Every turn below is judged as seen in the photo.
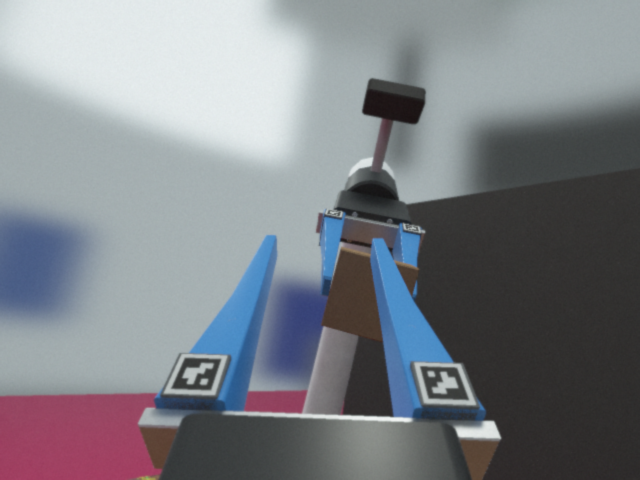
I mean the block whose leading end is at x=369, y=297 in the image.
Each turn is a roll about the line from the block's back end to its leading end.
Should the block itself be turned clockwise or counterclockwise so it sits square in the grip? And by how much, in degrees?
Counterclockwise, 3°
